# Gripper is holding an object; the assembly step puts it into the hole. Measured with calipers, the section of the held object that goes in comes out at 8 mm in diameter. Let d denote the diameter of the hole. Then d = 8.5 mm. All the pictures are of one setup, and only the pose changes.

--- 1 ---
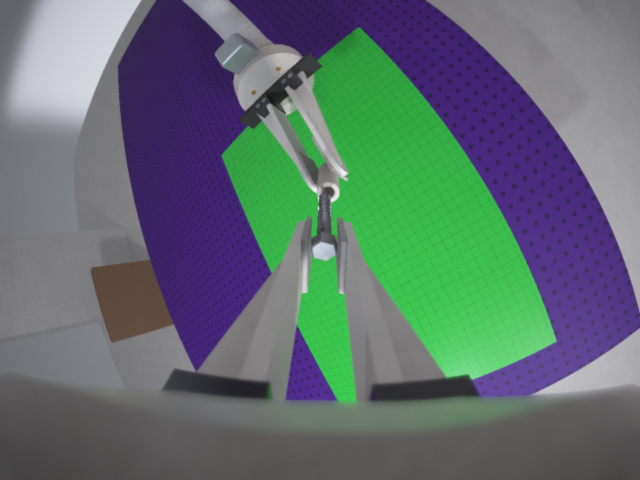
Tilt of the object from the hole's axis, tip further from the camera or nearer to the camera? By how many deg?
4 degrees nearer
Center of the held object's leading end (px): [324, 197]
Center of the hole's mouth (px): [328, 192]
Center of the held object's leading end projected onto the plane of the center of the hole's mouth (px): [324, 192]
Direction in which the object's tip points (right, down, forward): [0.01, -0.62, 0.78]

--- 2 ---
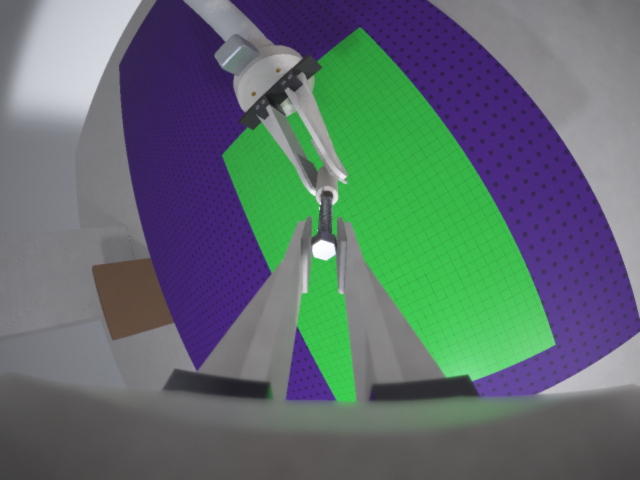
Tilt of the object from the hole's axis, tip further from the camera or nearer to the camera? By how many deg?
1 degree nearer
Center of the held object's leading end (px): [326, 201]
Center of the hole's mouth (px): [326, 196]
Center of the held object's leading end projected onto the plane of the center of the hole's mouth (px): [326, 196]
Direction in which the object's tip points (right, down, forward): [0.03, -0.58, 0.82]

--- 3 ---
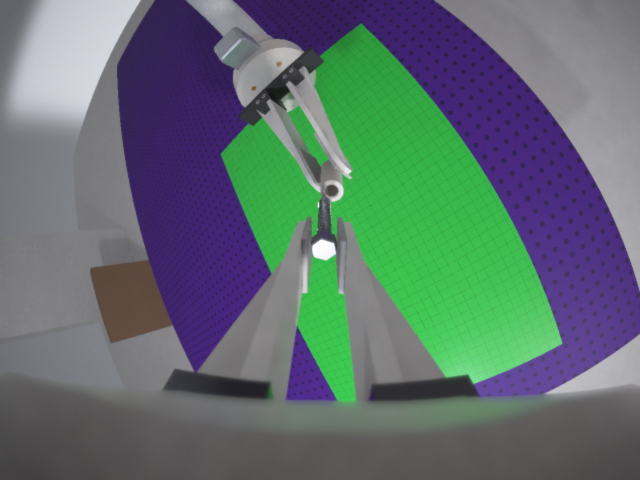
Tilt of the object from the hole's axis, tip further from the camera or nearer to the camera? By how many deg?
0 degrees
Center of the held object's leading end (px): [324, 202]
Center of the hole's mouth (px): [331, 191]
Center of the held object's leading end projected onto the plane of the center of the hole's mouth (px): [324, 201]
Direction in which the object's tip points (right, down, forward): [0.01, -0.56, 0.83]

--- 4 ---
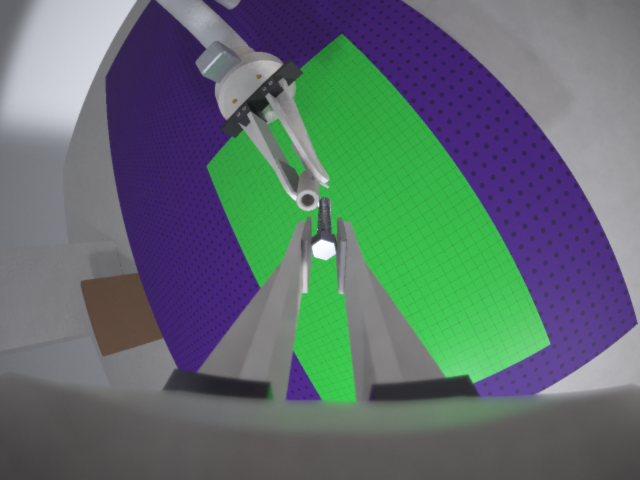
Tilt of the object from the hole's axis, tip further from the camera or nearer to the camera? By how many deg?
2 degrees nearer
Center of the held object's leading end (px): [324, 202]
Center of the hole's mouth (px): [307, 200]
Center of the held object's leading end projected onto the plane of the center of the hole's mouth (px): [324, 201]
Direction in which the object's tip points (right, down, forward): [0.01, -0.56, 0.83]

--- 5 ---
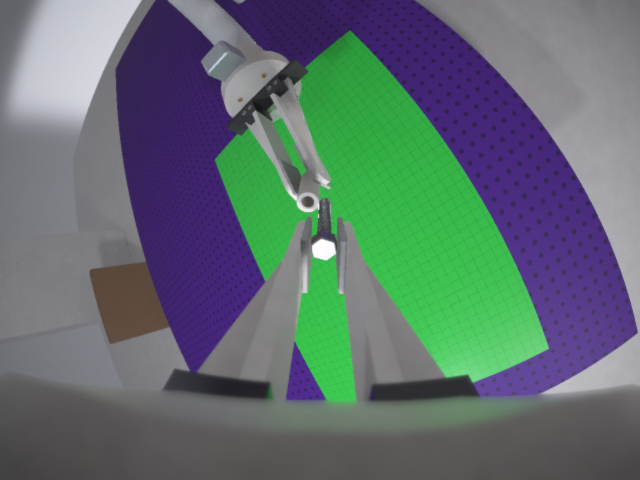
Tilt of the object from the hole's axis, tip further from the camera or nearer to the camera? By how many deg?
1 degree further
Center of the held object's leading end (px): [324, 203]
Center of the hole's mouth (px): [307, 202]
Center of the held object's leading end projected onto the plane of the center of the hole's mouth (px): [324, 200]
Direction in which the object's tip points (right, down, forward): [0.01, -0.55, 0.84]

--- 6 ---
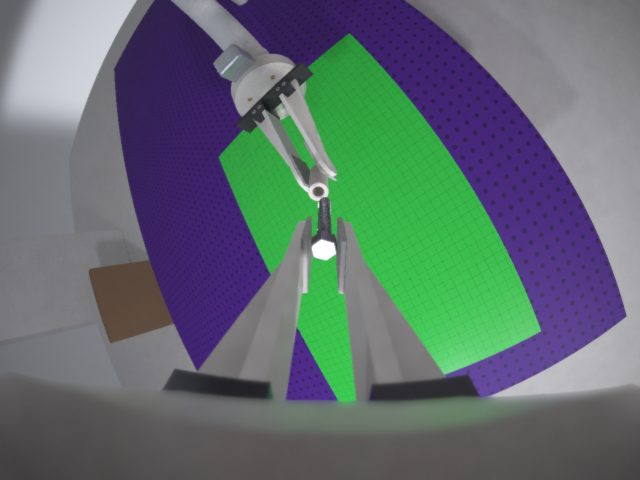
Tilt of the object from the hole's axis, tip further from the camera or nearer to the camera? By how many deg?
0 degrees
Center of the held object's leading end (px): [324, 202]
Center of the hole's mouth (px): [318, 192]
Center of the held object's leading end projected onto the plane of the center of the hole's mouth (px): [324, 184]
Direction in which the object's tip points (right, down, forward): [0.01, -0.56, 0.83]

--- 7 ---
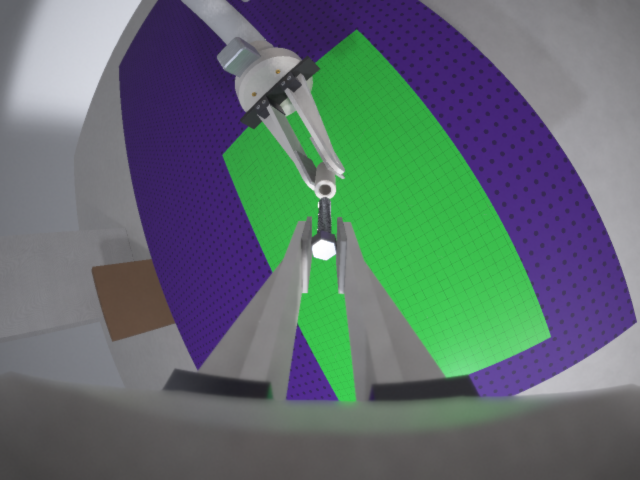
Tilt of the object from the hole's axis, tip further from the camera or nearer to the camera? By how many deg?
0 degrees
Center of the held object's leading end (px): [324, 202]
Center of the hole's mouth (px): [325, 190]
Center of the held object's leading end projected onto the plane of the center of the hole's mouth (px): [325, 190]
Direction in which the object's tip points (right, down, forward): [0.01, -0.56, 0.83]

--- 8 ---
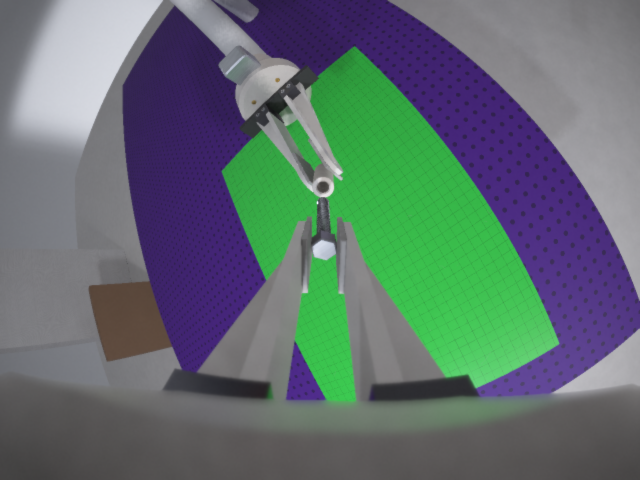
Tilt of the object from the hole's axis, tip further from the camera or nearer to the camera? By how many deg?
6 degrees nearer
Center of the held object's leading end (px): [323, 202]
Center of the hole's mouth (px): [323, 187]
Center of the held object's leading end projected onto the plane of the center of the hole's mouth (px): [323, 193]
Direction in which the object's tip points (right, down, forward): [-0.02, -0.56, 0.83]
